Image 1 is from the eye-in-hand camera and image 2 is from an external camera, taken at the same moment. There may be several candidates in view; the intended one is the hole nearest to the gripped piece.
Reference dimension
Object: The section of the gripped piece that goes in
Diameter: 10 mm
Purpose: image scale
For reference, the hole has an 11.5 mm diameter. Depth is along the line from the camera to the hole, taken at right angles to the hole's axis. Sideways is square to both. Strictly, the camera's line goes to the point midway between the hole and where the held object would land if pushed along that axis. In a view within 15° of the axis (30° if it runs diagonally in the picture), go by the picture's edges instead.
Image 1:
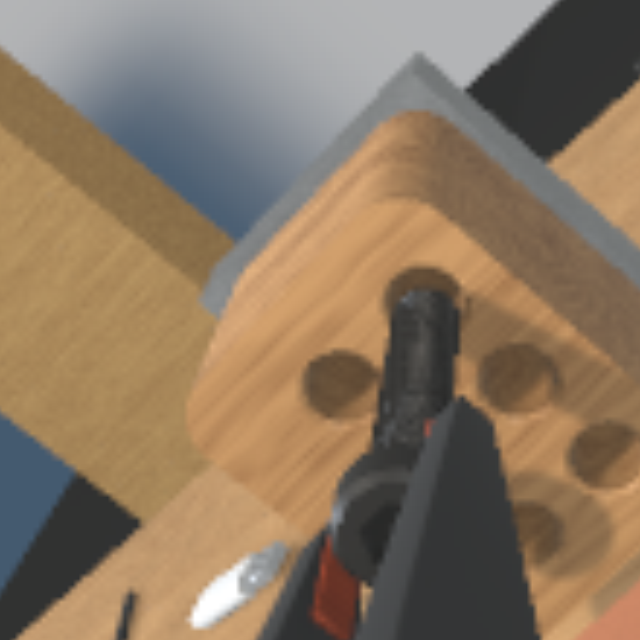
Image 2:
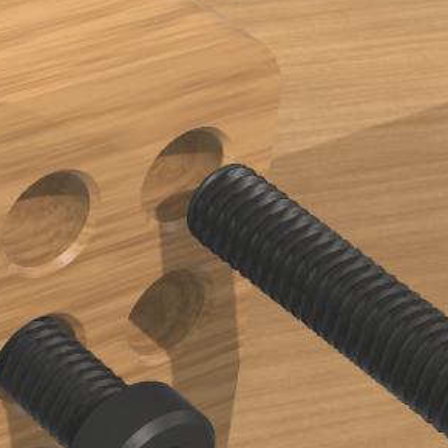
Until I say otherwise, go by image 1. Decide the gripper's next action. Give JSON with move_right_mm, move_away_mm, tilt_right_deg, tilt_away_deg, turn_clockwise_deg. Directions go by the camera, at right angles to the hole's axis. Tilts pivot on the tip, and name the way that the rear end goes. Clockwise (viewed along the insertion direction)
{"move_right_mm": -0.2, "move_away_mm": 0.4, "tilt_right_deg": 0, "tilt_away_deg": 0, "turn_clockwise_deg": 0}
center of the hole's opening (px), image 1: x=426, y=305
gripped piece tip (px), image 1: x=426, y=317
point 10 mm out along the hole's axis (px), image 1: x=422, y=333
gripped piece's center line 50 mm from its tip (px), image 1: x=404, y=490
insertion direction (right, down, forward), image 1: [0.00, -0.32, 0.95]
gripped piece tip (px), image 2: x=219, y=201
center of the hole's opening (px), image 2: x=187, y=180
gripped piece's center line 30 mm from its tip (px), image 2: x=403, y=342
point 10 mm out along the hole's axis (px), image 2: x=244, y=223
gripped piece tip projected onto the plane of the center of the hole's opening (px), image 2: x=191, y=178
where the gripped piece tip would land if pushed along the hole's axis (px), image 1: x=428, y=303
